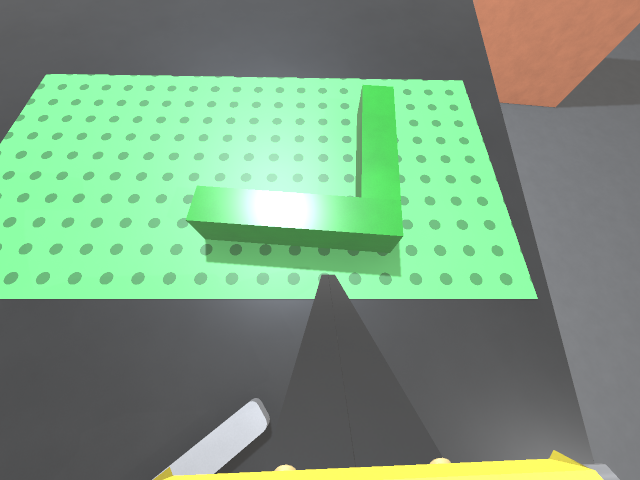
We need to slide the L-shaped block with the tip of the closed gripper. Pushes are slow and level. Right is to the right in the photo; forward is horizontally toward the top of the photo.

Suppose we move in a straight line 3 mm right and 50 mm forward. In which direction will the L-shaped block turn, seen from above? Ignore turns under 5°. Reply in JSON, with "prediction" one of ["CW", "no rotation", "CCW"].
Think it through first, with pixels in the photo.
The push goes from [328, 280] to [330, 217].
In the photo, it goes mostly up.
The center of mass is at [335, 186].
The push's line passes through the center of mass.
Pushing up, through the center of mass, slides it with almost no turn.
Answer: {"prediction": "no rotation"}

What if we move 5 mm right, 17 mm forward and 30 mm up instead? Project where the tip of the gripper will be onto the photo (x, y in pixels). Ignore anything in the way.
[337, 241]

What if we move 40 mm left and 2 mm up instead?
[271, 279]

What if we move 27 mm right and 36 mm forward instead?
[362, 234]

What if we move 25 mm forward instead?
[327, 247]

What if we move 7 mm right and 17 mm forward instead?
[337, 257]
